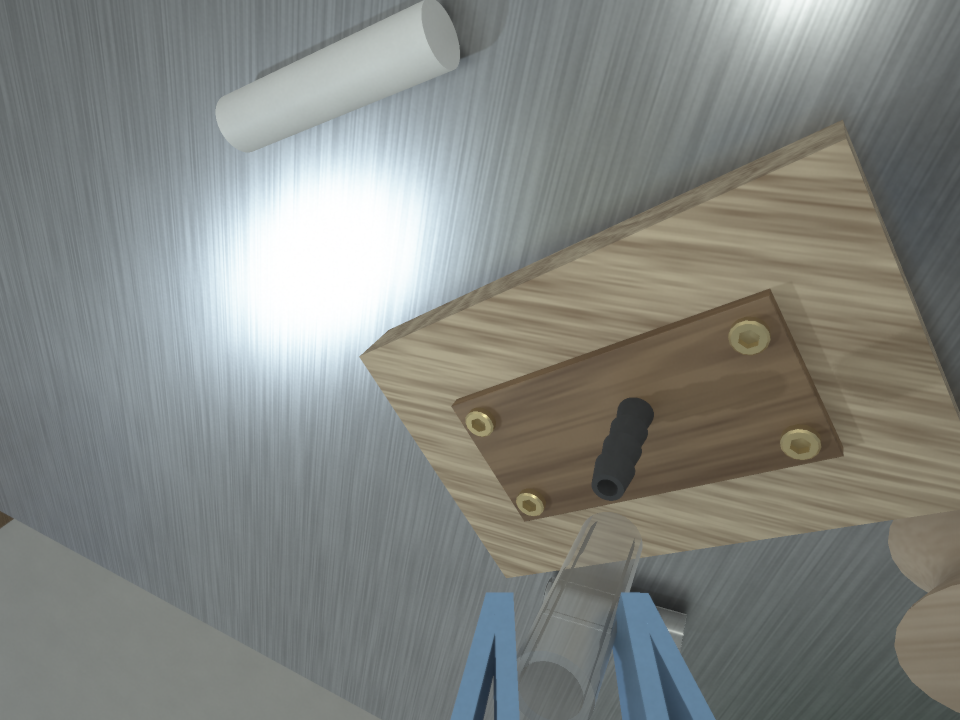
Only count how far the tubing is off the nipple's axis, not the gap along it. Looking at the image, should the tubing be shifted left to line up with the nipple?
Yes

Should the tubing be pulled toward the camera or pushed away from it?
pulled

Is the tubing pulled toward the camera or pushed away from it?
pushed

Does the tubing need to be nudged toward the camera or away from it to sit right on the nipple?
Toward it

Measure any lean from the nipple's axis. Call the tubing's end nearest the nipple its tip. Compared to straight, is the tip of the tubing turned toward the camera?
No

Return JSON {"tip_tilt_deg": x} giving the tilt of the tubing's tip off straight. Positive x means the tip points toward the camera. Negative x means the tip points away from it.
{"tip_tilt_deg": -16}

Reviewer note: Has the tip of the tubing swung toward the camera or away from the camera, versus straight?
The tip has swung 16° away from the camera.
